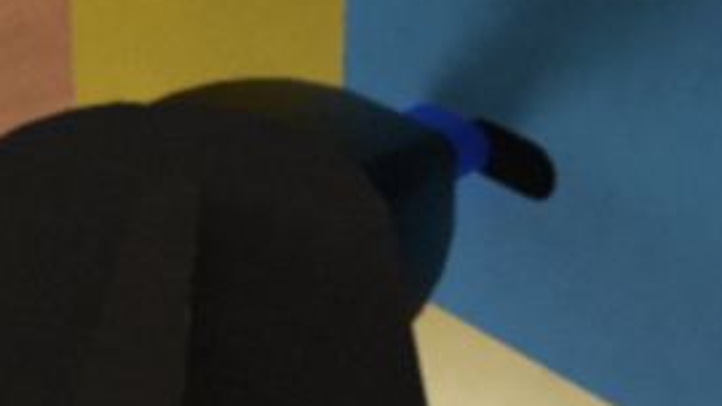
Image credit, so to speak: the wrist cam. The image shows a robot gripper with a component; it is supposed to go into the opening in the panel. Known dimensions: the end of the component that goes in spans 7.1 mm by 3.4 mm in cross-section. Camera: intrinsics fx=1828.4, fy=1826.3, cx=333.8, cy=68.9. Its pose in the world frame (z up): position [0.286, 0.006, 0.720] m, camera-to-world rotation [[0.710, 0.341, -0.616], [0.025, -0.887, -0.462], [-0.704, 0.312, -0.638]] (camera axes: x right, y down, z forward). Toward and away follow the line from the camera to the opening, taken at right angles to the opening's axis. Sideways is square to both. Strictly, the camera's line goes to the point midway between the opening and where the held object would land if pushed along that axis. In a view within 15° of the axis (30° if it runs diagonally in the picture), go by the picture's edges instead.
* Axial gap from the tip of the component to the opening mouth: 0.2 mm

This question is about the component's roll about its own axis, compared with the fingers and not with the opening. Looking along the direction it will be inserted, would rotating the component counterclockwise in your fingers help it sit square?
No

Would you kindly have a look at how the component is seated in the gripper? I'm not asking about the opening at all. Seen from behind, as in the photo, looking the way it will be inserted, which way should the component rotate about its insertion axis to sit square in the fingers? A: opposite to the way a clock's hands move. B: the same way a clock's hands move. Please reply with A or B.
B
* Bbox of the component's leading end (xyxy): [412, 102, 490, 167]
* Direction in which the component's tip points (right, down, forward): [0.70, -0.31, 0.64]

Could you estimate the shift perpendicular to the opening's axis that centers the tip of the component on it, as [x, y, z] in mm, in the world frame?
[4.9, 0.2, 0.0]

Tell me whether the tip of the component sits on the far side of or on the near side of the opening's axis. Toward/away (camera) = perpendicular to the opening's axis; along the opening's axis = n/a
Far side

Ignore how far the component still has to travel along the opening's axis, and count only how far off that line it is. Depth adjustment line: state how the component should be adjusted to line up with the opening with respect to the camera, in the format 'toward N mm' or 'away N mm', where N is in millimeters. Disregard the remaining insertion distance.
toward 3.7 mm

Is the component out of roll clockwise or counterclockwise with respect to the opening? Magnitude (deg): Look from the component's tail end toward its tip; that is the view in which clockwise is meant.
Counterclockwise, 2°

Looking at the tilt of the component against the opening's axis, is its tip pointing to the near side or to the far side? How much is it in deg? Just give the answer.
0°

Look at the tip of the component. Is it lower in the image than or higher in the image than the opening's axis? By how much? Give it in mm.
Higher, 3.2 mm

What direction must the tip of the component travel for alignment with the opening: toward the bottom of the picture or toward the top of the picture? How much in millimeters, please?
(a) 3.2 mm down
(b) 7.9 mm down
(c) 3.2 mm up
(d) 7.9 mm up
a

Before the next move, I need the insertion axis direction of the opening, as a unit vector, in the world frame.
[0.00, 0.00, -1.00]
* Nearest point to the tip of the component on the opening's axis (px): (506, 160)
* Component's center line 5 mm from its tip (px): (399, 160)
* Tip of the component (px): (450, 134)
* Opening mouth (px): (508, 159)
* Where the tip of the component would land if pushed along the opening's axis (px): (451, 134)

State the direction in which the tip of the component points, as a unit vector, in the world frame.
[0.00, 0.00, -1.00]
